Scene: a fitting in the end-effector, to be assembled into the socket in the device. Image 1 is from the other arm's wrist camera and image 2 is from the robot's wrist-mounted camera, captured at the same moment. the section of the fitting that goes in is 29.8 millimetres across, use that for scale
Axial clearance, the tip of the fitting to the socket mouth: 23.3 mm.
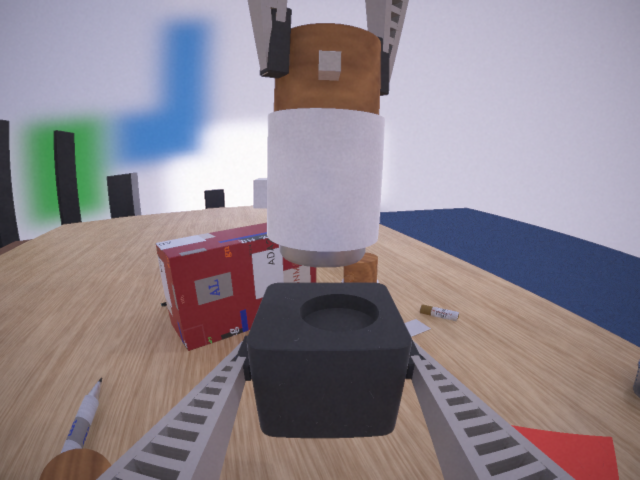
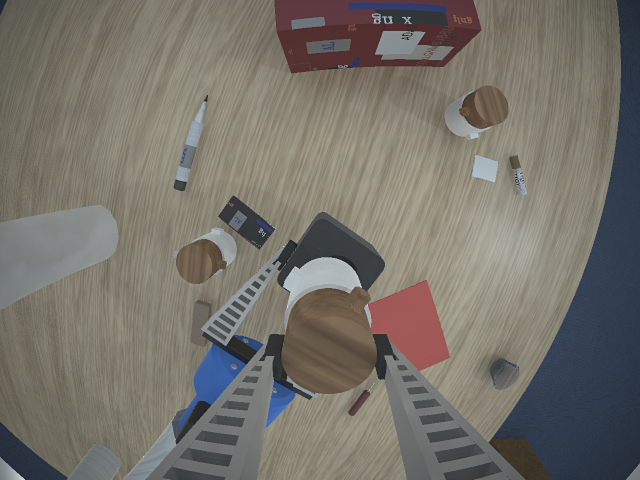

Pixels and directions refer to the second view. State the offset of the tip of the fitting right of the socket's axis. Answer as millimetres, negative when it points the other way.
-6
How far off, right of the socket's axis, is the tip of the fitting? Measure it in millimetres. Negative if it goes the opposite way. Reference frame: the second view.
-6
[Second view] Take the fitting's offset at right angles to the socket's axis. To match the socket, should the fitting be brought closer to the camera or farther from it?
Farther
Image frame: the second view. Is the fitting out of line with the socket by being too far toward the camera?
Yes
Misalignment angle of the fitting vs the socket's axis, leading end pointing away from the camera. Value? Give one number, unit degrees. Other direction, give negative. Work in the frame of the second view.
-2
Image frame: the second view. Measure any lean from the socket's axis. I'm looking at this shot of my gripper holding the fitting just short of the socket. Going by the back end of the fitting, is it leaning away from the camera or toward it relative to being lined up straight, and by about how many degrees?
Away from the camera, 2°
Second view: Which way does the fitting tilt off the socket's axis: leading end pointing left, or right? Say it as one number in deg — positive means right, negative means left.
-1
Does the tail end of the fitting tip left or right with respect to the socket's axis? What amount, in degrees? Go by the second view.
Right, 1°
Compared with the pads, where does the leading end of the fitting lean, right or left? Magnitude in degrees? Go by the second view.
0°
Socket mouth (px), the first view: [339, 310]
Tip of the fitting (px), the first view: [322, 252]
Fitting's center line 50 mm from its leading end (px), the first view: [326, 105]
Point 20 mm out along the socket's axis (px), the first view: [340, 260]
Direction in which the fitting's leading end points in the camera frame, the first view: [-0.03, 0.96, 0.28]
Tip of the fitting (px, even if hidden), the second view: [326, 285]
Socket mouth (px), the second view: [335, 277]
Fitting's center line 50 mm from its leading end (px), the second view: [328, 328]
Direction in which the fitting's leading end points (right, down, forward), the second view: [0.00, -0.22, 0.97]
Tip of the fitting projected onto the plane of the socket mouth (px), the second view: [326, 273]
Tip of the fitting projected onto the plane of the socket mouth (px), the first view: [321, 312]
